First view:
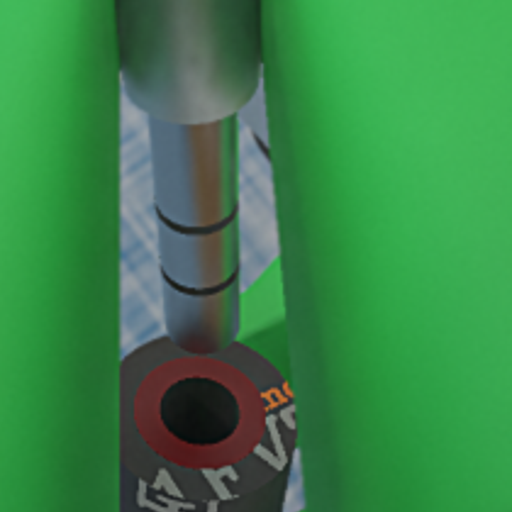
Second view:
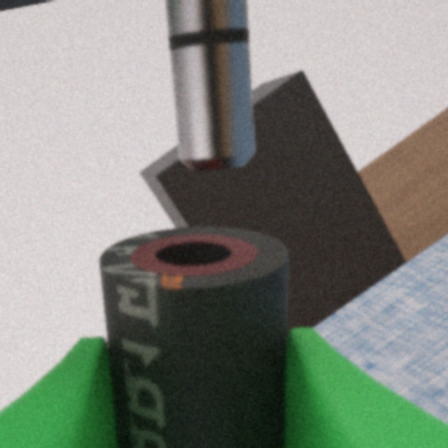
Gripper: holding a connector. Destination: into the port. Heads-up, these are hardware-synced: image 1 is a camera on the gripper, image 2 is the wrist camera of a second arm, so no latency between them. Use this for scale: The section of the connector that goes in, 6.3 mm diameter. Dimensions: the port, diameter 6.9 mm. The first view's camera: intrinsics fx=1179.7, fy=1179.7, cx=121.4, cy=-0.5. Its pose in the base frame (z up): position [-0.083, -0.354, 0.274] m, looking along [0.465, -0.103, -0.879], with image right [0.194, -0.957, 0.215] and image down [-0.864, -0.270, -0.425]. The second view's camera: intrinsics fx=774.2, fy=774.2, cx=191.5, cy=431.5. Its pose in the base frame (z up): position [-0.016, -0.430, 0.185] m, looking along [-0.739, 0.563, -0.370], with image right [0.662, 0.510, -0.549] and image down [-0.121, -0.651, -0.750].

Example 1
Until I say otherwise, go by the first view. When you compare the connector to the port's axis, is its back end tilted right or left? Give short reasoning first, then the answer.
Tip at [202, 327]
30 mm back along its center line: [190, 73]
If it were straight, that would be at [234, 40]
The difference has a component of 38.9 px left
At about 14.56 px/mm, that's 38.9 / 14.56 = 2.7 mm
Its back end leans asin(2.7 / 30) = 5° that way, so its tip points right
=> Left

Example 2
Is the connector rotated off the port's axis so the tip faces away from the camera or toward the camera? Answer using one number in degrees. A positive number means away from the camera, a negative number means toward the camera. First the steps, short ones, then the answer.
If it were straight, the connector would be seen about 41° from end-on
It's seen about 34° from end-on
Its back end leans 41 - 34 = 7° toward the camera, so its tip points away from the camera
=> 7

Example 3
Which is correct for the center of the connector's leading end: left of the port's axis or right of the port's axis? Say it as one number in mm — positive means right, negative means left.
-0.5
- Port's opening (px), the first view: [199, 410]
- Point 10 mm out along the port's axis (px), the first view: [208, 333]
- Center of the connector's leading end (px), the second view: [217, 167]
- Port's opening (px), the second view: [193, 254]
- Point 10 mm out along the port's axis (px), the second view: [189, 136]
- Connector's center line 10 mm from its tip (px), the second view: [208, 33]
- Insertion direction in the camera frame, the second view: [0.04, 0.86, 0.52]
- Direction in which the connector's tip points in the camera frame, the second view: [0.09, 0.92, 0.38]
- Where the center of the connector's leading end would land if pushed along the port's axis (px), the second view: [219, 256]
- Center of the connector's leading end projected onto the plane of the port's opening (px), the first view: [196, 386]
